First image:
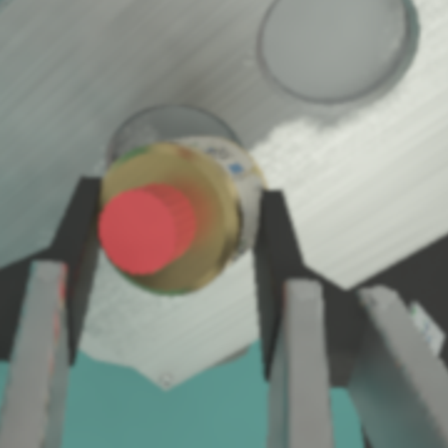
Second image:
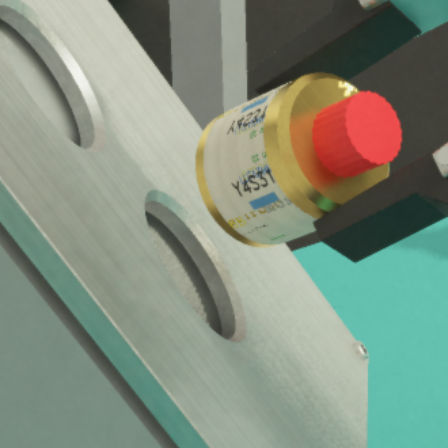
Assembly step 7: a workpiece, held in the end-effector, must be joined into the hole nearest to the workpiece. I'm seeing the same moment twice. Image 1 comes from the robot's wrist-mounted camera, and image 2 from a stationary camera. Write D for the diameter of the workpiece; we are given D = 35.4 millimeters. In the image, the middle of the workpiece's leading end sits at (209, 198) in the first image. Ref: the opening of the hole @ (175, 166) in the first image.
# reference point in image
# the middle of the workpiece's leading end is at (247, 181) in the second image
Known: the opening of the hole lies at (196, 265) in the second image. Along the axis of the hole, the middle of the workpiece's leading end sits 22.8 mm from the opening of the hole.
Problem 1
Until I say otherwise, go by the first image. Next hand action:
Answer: Tilt the workpiece's back end 20 degrees right and 27 degrees away from the camera, pivoting on its leading end. Shift the workpiece 10.4 mm left and 5.0 mm away from the camera. Then slide it straight in.
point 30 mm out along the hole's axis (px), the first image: (170, 227)
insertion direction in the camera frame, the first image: [0.06, -0.52, 0.85]
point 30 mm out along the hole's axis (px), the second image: (294, 206)
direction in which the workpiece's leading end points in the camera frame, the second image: [-0.65, 0.20, 0.73]
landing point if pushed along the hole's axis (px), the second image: (172, 226)
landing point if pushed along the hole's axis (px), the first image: (209, 154)
